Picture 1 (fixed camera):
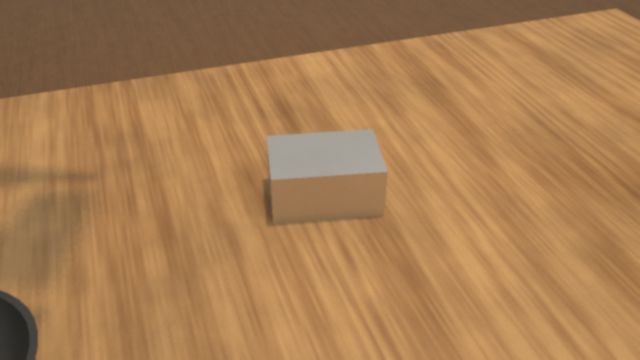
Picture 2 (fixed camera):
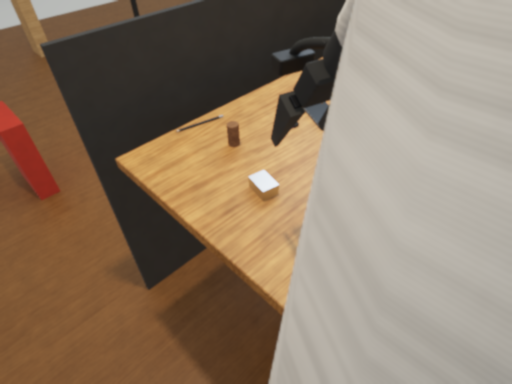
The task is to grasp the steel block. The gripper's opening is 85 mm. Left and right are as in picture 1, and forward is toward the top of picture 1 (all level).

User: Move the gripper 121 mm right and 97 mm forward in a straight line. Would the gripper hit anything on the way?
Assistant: No
